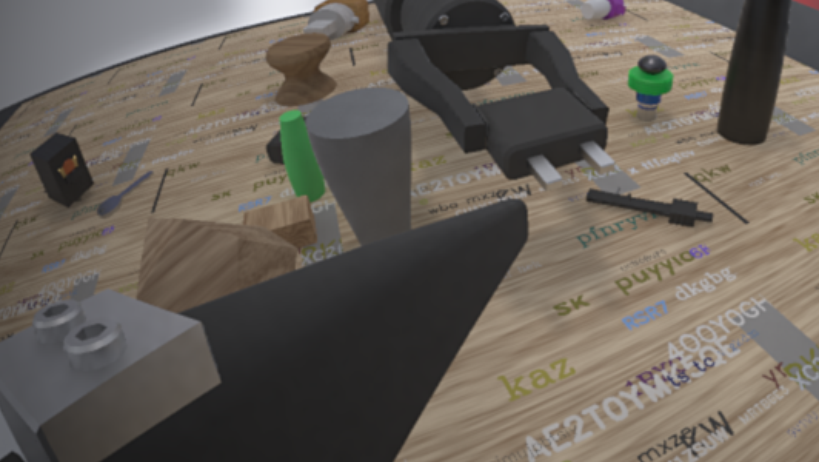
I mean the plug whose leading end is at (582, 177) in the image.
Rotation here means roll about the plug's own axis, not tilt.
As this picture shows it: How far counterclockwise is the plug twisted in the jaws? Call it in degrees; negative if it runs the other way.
6
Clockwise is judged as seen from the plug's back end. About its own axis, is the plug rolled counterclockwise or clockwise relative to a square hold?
clockwise
